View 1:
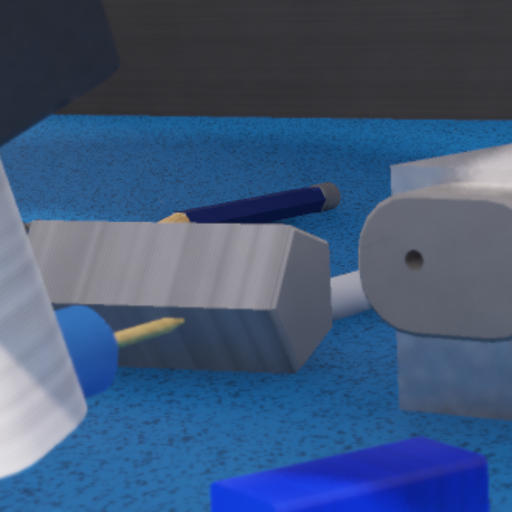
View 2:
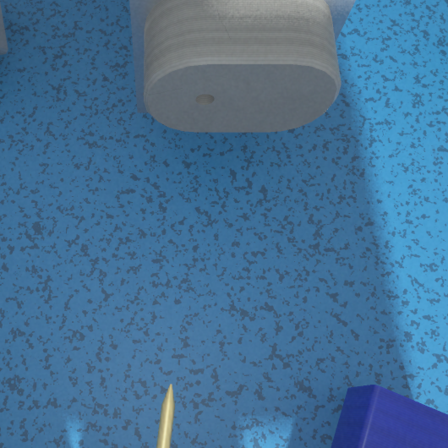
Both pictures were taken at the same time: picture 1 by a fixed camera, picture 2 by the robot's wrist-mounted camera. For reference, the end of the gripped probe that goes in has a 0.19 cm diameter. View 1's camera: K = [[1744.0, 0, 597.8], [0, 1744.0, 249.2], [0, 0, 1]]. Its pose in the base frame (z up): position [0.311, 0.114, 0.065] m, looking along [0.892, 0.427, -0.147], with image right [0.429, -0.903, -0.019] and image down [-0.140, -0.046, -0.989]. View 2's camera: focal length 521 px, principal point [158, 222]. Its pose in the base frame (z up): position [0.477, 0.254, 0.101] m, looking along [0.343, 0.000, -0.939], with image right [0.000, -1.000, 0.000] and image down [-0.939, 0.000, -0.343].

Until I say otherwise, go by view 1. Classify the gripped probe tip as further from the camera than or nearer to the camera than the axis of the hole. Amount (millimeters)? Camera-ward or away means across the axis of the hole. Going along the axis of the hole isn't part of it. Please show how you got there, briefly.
View 1: tip at [184, 320], hole at [414, 260]
View 2: tip at [171, 384], hole at [204, 99]
Let g be the gap along the axis, d the offset away from view 1's camera, and s the offset downward in view 1
s ≈ -0.5 mm
In view 1 it looks 29.4 mm out along the axis: 0.54 g + 0.84 d = 29.4
In view 2 it looks 37.9 mm out along the axis: 0.84 g + 0.1 d + 0.54 s = 37.9
Solving: g = 44.7 mm, d = 6.3 mm
Answer: Further, 6.3 mm

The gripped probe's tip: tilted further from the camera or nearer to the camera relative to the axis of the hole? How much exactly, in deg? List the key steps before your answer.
Tip at [184, 320]
10 mm back along its center line: [122, 338]
If it were straight, that would be at [130, 335]
The difference has a component of 9.3 px further from the camera
At about 6.43 px/mm, that's 9.3 / 6.43 = 1.4 mm
Its back end leans asin(1.4 / 10) = 8° that way, so its tip points nearer to the camera
Answer: Nearer, 8°
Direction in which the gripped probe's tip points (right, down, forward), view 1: [0.55, -0.19, 0.82]
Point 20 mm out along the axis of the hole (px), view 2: [208, 212]
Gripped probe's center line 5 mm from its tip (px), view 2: [166, 422]
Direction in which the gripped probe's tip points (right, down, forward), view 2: [0.13, -0.95, 0.29]
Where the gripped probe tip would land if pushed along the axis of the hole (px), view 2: [168, 103]
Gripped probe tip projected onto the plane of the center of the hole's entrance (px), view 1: [379, 266]

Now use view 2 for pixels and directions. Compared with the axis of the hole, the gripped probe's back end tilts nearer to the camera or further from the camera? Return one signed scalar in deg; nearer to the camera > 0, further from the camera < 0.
-3
